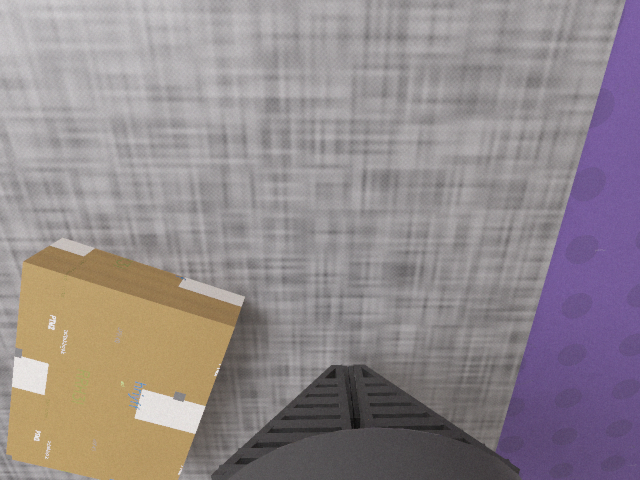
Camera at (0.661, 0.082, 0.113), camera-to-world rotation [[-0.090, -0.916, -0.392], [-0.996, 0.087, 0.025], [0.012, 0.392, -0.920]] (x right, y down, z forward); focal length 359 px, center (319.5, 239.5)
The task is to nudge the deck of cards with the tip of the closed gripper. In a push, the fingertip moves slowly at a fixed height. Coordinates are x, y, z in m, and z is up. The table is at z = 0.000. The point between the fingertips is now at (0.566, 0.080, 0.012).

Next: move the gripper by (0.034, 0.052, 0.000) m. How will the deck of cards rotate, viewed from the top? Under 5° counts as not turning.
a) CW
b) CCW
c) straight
b
